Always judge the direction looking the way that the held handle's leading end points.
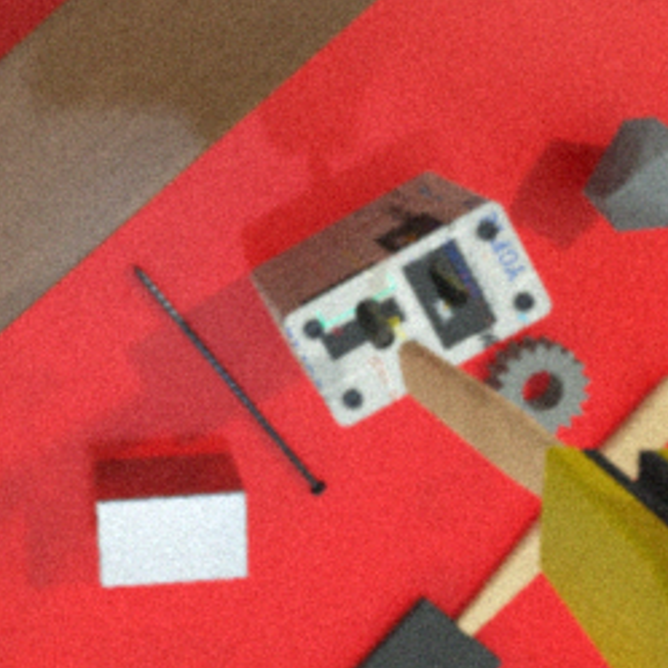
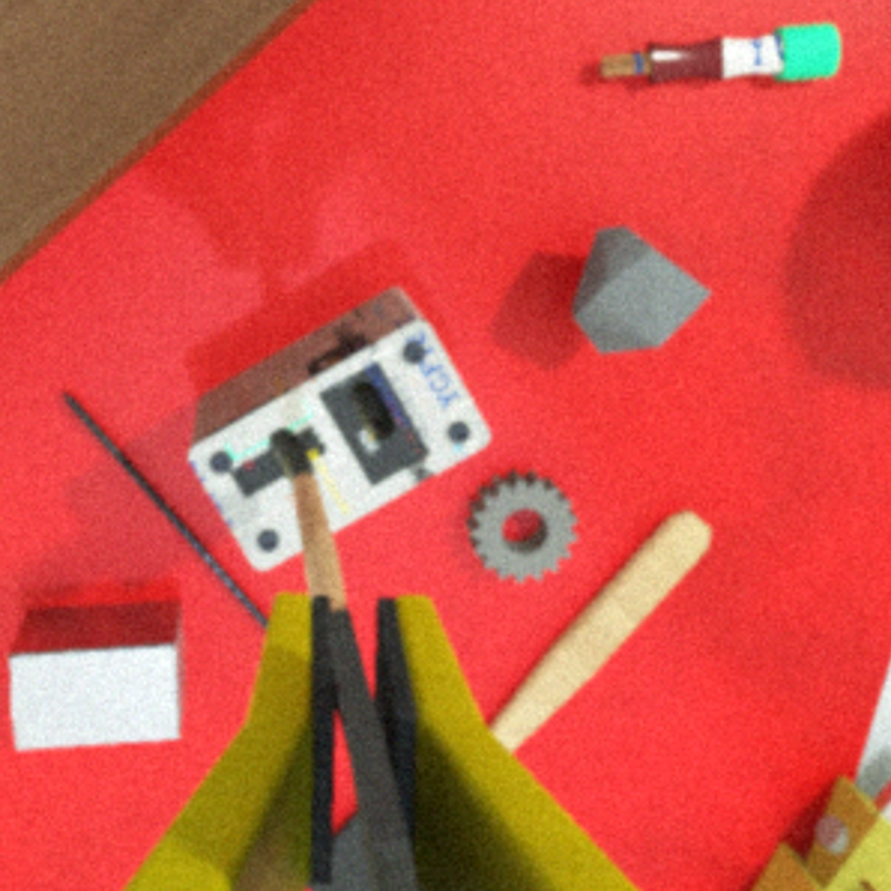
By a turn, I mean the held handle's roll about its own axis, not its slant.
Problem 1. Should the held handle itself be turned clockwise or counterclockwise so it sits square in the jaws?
Clockwise
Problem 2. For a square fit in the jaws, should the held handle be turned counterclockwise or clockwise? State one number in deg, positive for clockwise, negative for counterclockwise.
+11
